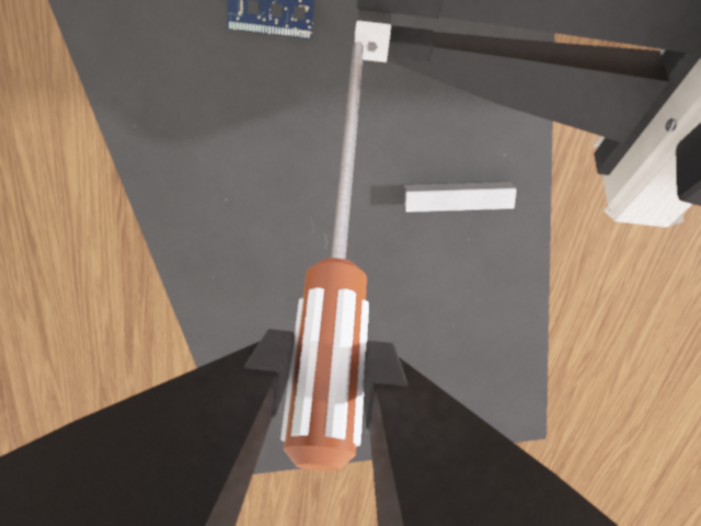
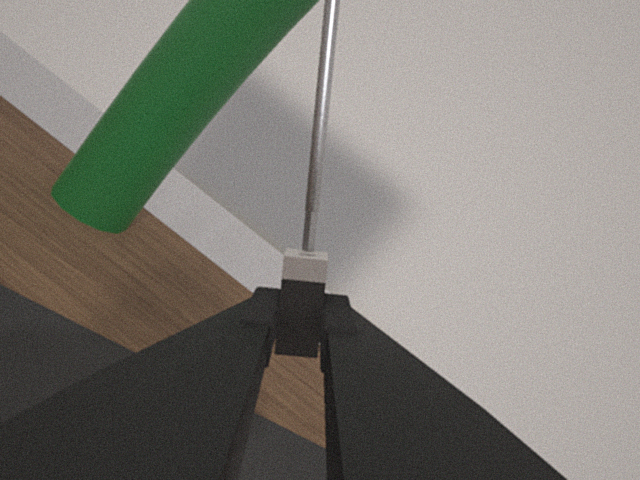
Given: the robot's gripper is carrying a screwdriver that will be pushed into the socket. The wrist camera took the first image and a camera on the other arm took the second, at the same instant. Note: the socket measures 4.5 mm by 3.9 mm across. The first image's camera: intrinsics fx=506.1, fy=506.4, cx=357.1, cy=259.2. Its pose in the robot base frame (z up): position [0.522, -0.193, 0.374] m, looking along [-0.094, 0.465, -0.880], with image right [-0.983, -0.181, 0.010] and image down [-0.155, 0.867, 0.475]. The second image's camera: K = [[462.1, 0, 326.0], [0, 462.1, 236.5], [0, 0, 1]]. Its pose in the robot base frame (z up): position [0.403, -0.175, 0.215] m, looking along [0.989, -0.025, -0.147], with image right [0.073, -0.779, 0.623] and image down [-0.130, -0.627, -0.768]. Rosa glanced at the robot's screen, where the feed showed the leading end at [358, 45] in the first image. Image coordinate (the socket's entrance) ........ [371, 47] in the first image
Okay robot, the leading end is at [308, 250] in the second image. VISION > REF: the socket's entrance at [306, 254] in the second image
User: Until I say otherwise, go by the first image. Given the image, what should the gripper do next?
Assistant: Shift the screwdriver 4.2 mm right. Then guide it straight in.
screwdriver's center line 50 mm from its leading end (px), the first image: [347, 162]
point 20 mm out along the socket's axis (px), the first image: [366, 89]
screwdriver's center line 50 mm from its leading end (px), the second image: [328, 41]
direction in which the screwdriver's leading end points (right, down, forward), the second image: [-0.10, 0.98, 0.16]
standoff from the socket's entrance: 0.2 mm
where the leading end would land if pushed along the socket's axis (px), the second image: [307, 251]
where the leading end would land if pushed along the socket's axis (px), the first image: [358, 44]
